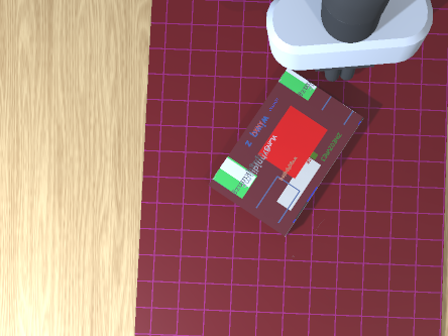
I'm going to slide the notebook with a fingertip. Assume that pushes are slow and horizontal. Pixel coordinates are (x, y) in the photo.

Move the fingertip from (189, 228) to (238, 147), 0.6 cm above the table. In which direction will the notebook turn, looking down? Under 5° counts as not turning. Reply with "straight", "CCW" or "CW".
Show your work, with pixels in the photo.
In the photo, it goes mostly up.
The center of mass is at (286, 152).
The push's line passes left of the center of mass.
Pushing up, left of the center of mass, turns it clockwise.
Answer: CW
